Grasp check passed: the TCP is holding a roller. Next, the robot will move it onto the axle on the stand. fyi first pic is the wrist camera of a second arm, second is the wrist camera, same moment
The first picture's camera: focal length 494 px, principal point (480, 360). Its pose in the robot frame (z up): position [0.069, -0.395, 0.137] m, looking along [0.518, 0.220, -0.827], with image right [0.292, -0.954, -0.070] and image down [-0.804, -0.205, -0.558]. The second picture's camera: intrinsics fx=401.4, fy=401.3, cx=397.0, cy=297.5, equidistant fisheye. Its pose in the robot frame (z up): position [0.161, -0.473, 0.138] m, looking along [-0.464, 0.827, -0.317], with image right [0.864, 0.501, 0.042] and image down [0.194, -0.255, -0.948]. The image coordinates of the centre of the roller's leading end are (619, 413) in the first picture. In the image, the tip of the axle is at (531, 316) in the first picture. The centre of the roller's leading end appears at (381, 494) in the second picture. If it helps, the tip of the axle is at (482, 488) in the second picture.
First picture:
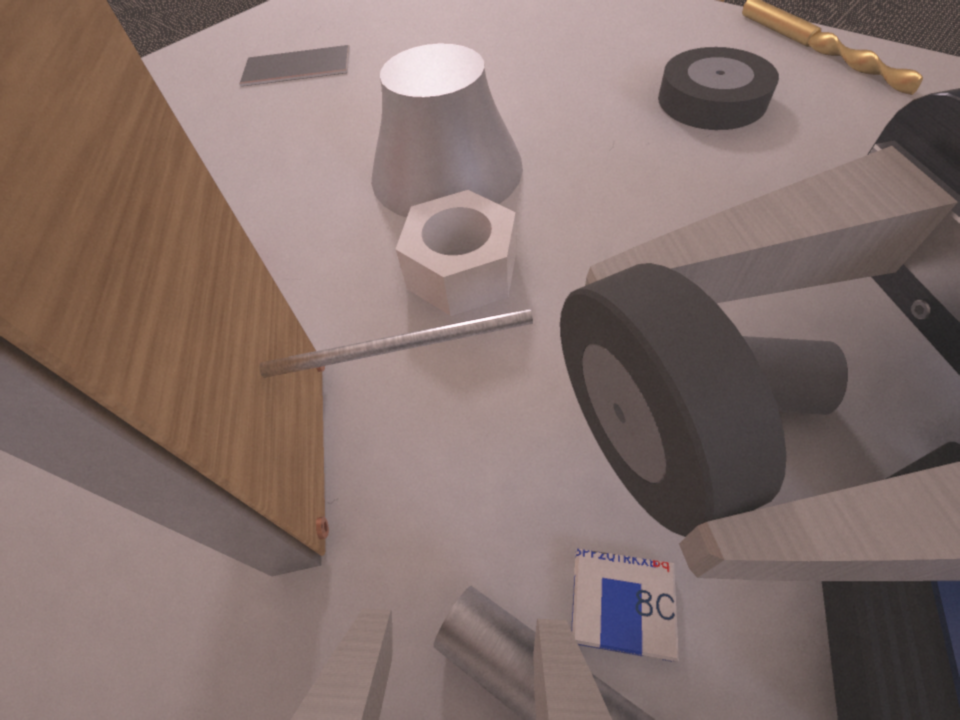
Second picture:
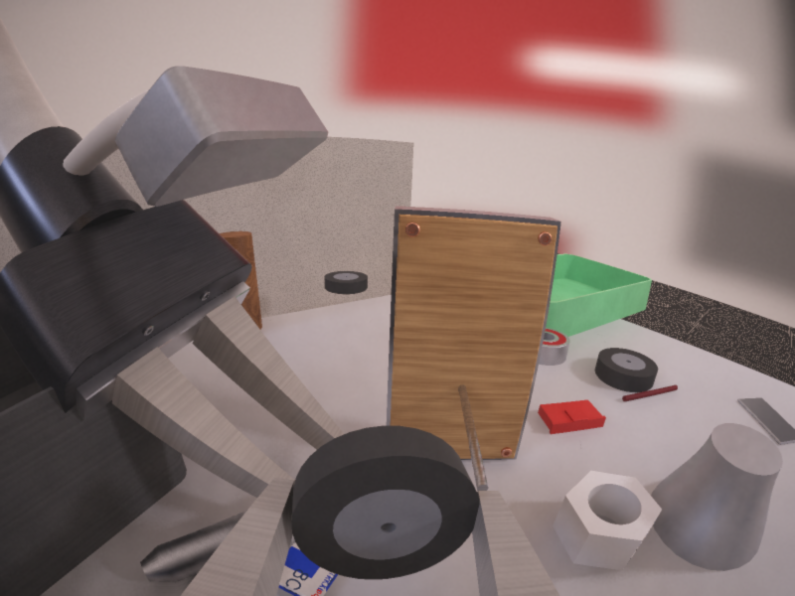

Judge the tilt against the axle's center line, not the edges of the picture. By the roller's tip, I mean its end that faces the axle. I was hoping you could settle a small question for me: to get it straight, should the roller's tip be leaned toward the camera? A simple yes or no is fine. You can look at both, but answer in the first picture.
No

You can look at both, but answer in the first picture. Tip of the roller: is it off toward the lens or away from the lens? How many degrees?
Toward the lens, 3.6°

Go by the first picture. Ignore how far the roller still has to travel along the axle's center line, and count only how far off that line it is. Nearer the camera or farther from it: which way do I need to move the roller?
Farther from it.

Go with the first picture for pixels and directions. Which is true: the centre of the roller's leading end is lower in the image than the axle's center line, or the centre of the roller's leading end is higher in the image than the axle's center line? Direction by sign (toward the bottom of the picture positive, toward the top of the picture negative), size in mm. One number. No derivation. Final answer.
23.9

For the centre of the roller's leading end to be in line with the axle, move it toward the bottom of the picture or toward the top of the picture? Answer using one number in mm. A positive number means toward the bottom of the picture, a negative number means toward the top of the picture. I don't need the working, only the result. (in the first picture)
-23.9

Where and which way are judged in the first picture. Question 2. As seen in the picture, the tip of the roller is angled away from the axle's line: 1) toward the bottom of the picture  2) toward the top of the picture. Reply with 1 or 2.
1

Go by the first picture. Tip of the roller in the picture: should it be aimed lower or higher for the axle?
higher
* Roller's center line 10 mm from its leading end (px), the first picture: (664, 392)
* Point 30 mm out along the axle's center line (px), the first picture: (652, 291)
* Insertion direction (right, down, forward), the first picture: [-0.98, 0.20, -0.05]
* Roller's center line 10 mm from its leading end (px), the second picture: (386, 518)
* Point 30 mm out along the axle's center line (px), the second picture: (496, 563)
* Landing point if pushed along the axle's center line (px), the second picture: (383, 473)
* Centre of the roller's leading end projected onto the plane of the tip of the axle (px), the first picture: (573, 422)

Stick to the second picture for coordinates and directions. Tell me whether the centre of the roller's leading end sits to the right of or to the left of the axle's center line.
Left

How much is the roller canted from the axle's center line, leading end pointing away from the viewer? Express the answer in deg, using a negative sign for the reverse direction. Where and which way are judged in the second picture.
1.4
